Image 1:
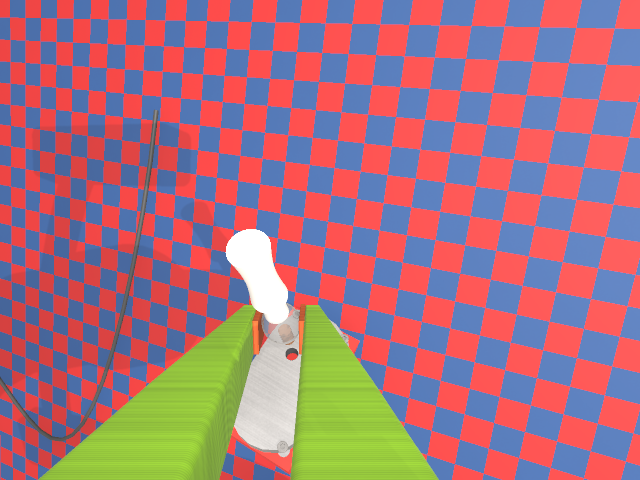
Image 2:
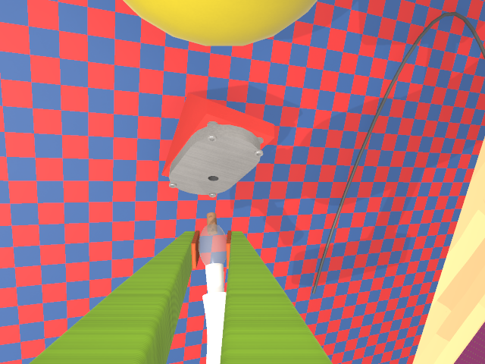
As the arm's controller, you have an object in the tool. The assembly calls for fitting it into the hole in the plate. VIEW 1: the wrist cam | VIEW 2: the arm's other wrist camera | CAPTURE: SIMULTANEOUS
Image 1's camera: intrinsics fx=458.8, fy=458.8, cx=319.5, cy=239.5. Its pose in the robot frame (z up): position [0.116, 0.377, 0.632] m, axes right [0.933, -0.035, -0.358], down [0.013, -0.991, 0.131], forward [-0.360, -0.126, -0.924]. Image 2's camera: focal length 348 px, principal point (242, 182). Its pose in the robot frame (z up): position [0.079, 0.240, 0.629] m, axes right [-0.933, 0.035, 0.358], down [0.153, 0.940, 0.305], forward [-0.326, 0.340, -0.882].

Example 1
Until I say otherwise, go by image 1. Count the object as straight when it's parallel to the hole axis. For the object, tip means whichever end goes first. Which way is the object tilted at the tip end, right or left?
Right

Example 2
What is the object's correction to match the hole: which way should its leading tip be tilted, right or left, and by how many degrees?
Left, 6 degrees

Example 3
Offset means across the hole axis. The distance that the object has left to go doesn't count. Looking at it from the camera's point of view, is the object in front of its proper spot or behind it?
front

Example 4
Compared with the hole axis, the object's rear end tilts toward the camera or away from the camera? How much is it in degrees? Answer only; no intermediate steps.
Toward, 1 degree
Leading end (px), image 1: (288, 339)
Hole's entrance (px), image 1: (291, 354)
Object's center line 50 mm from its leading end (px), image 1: (263, 282)
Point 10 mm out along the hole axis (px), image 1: (290, 345)
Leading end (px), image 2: (211, 214)
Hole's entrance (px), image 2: (213, 178)
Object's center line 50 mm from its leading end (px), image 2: (217, 318)
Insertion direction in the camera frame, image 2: [0.00, -0.88, 0.48]
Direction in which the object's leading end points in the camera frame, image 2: [-0.10, -0.86, 0.50]
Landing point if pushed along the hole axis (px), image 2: (213, 176)
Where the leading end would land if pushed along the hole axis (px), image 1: (291, 358)
